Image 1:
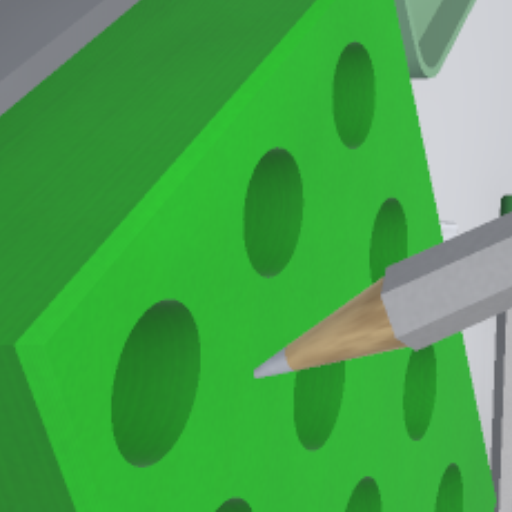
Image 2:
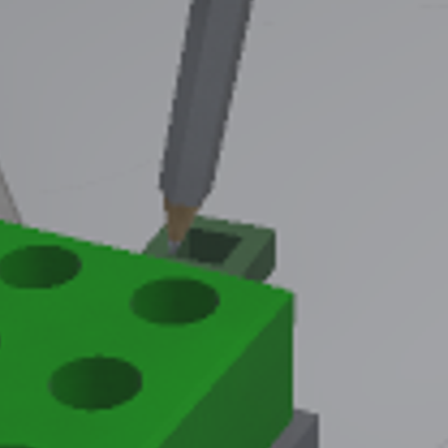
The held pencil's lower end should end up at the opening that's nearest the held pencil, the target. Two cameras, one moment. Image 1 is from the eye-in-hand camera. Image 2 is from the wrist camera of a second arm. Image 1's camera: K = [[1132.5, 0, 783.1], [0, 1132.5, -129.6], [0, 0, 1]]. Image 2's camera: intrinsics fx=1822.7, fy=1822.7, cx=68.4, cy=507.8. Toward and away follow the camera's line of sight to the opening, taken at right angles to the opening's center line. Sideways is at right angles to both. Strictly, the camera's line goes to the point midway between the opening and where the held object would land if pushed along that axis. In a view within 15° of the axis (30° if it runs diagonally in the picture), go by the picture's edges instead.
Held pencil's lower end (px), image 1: (255, 374)
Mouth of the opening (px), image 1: (158, 380)
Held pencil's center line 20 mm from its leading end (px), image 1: (442, 290)
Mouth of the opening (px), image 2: (174, 301)
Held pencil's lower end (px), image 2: (172, 251)
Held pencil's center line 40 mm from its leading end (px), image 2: (207, 75)
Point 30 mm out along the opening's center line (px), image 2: (169, 141)
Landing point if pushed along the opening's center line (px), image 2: (174, 301)
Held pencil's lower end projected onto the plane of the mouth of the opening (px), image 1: (159, 378)
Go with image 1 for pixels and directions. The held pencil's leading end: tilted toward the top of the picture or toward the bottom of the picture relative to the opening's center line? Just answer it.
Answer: Down
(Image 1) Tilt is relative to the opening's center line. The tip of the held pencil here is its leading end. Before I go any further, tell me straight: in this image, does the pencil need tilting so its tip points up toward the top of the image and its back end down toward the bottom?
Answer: Yes
